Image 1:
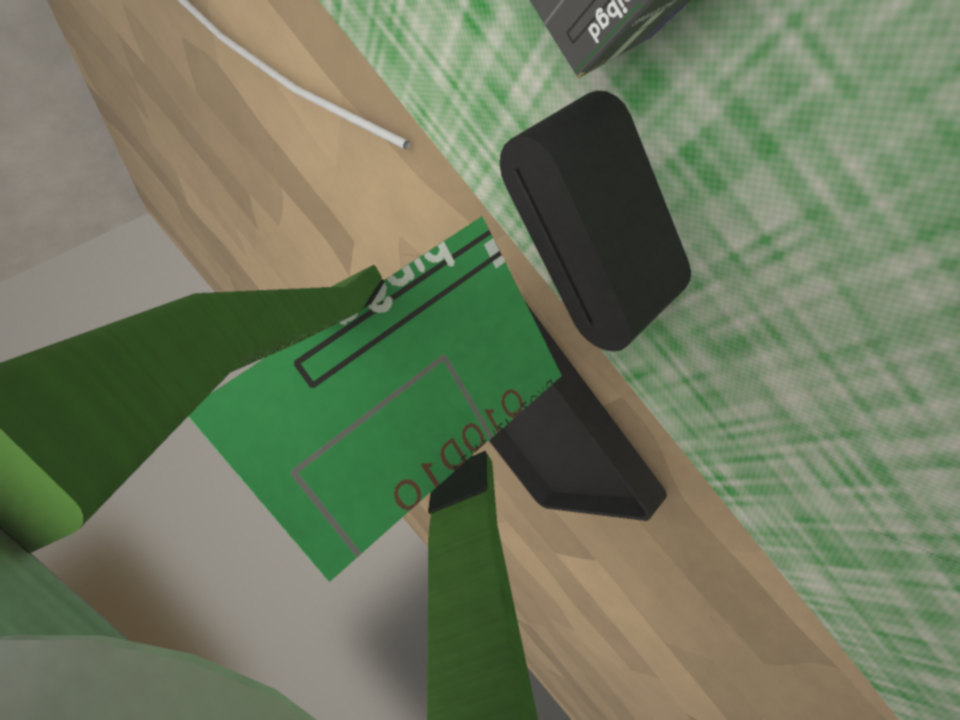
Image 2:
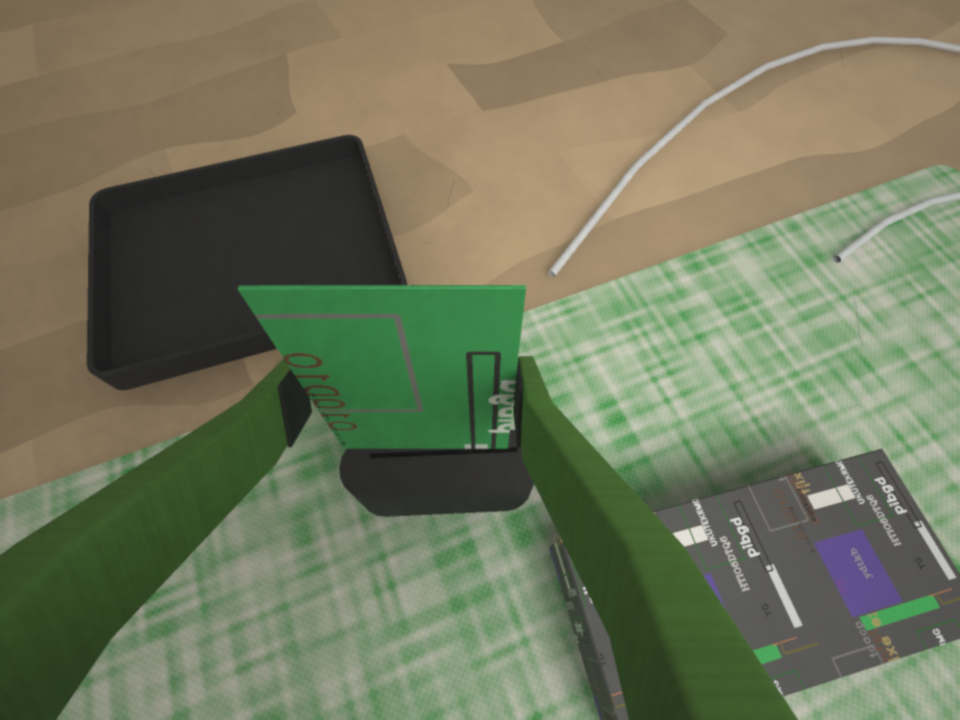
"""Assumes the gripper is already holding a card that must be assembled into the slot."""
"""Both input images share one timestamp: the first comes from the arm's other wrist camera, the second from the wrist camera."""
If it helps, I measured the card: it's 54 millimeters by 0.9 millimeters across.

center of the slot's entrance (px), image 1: [555, 251]
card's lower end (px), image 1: [524, 300]
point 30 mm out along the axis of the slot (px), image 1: [490, 302]
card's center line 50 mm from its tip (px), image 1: [387, 406]
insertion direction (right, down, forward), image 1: [0.69, -0.58, 0.43]
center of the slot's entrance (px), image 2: [443, 452]
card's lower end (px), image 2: [425, 447]
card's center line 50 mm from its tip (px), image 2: [406, 376]
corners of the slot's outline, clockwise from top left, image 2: [371, 452], [515, 446], [515, 451], [371, 457]
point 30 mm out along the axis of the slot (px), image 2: [437, 425]
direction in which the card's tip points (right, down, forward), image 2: [0.00, 0.50, 0.86]
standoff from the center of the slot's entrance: 22.5 mm
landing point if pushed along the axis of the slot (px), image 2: [431, 465]
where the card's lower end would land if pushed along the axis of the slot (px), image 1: [572, 262]

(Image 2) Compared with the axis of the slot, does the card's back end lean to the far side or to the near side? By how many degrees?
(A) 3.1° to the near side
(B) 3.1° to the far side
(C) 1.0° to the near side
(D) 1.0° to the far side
B

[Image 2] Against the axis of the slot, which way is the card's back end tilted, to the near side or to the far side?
far side

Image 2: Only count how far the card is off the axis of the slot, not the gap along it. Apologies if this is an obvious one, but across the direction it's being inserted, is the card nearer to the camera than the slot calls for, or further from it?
nearer

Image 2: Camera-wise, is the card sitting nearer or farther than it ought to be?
nearer

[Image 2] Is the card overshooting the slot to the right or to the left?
left

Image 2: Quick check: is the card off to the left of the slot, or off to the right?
It's off to the left.

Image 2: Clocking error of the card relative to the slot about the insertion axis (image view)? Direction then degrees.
CW 2.6 deg

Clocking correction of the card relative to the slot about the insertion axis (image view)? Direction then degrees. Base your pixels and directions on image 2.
CCW 2.6 deg
